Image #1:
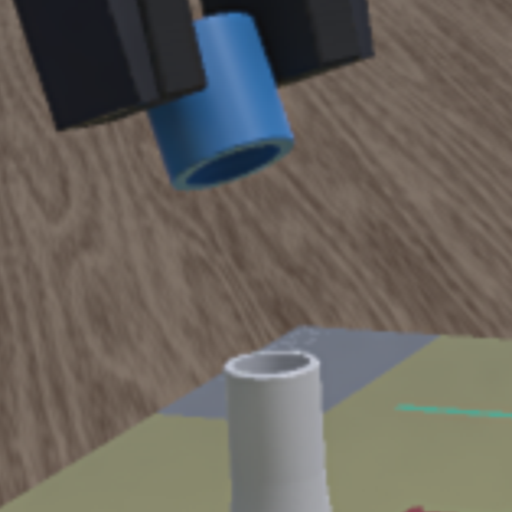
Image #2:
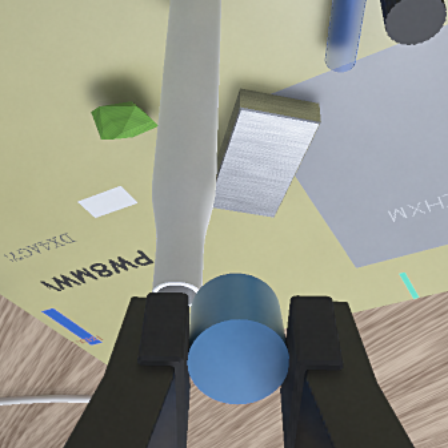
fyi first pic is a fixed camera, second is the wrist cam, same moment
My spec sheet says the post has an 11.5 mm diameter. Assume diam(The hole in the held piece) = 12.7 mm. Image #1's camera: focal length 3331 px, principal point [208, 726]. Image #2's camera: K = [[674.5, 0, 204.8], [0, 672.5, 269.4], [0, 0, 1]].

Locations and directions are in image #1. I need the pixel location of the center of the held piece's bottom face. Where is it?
[233, 165]

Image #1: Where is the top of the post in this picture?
[271, 363]

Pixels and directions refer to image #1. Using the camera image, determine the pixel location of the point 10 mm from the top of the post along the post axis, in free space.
[266, 281]

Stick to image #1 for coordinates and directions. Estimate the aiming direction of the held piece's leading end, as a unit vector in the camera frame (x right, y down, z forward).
[0.32, 0.94, -0.09]

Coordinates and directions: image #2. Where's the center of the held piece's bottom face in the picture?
[235, 312]

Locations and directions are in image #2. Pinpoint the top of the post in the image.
[176, 295]

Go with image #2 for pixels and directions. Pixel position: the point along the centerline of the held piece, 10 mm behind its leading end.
[237, 341]

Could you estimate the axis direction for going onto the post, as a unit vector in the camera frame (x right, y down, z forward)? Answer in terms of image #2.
[0.03, -0.83, 0.55]

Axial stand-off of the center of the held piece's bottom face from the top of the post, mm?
18 mm

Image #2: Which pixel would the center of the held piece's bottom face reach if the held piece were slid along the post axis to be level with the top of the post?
[235, 233]

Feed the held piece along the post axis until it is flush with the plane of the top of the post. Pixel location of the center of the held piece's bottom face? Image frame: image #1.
[242, 307]

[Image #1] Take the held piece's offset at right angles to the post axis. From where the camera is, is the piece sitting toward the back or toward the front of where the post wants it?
back

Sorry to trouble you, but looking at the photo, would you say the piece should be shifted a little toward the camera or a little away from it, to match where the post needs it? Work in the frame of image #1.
toward

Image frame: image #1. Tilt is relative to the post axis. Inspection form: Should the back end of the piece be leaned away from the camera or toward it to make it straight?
The back end should be leaned 26° toward the camera.

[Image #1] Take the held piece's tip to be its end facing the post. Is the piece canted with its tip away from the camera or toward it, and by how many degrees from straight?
Tip toward the camera, 26°

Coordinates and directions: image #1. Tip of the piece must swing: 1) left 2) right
1

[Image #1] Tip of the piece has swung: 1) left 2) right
2

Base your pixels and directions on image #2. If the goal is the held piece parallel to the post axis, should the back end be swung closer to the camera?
no

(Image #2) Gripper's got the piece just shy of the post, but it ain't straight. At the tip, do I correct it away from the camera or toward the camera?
Toward
